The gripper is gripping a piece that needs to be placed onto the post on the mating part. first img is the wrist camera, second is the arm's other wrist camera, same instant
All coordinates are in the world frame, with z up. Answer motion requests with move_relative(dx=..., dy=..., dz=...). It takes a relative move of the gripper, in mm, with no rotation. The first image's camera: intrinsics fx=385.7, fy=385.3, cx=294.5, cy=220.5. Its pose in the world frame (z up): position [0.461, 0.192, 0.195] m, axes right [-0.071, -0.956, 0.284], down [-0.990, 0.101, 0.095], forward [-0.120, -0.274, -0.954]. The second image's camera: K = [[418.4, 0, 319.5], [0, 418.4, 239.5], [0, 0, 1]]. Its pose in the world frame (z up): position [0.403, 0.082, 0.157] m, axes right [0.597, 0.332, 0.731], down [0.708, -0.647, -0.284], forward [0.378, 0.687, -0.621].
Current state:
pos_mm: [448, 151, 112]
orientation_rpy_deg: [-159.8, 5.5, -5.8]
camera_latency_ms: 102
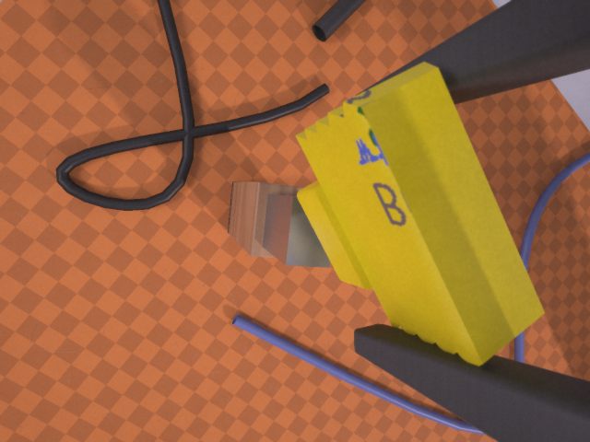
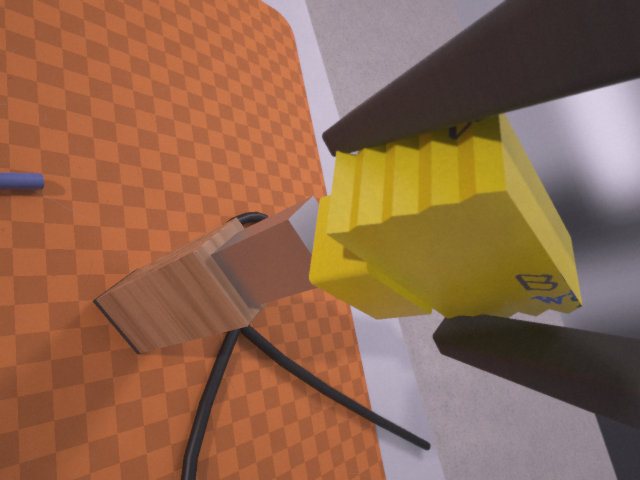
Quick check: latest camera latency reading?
102 ms
